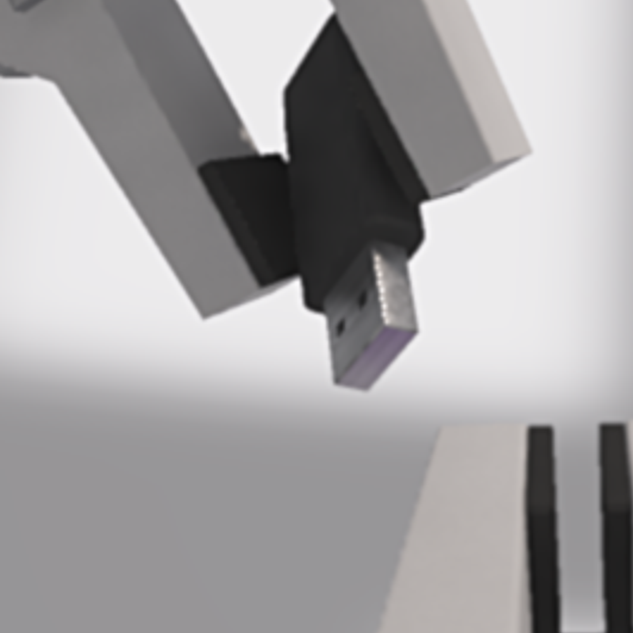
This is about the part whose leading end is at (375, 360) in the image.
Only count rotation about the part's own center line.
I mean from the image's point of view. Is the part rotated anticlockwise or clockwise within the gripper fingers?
Anticlockwise
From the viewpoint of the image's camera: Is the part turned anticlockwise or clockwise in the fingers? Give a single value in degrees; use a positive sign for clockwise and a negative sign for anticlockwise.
-28
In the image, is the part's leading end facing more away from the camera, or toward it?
Toward
